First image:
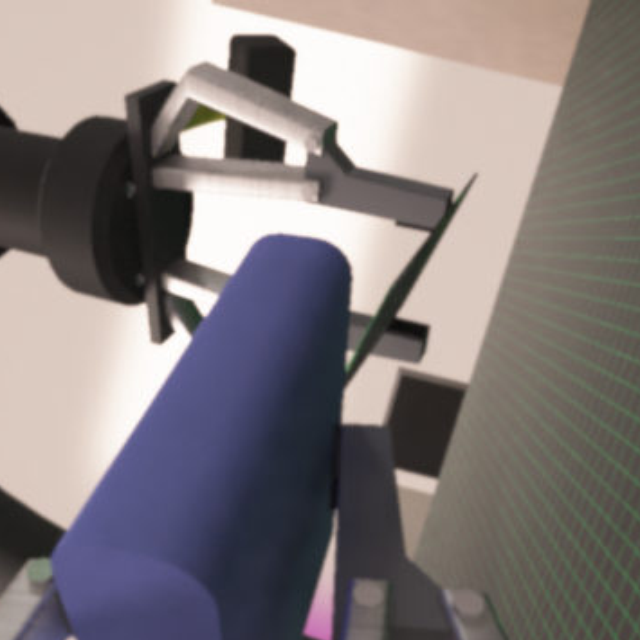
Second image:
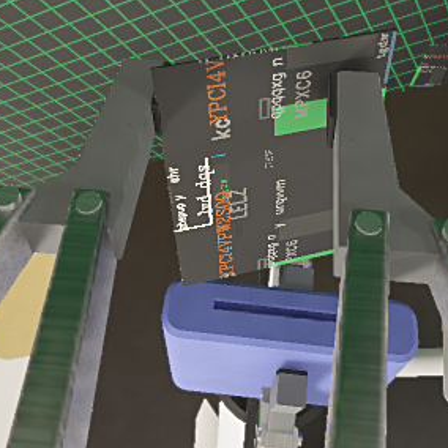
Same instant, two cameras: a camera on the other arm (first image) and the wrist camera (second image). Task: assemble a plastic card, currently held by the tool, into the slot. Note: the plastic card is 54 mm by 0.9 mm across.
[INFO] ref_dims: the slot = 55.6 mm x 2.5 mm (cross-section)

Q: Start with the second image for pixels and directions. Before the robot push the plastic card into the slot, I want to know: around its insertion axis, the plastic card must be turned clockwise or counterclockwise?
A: Clockwise
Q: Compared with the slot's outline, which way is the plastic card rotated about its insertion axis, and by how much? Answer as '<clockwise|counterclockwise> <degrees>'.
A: counterclockwise 19
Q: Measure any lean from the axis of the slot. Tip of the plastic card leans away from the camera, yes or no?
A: No
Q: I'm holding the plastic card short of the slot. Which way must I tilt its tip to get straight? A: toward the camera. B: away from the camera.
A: B
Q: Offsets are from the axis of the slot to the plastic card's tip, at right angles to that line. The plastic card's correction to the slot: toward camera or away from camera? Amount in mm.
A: Toward camera, 1.4 mm.
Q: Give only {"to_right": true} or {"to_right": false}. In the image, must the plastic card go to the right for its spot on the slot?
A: {"to_right": true}
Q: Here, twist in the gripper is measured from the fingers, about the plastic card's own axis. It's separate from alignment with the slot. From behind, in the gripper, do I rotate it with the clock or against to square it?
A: with
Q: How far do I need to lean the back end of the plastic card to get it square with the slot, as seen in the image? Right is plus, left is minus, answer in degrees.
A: 6°
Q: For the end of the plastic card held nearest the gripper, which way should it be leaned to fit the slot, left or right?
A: right
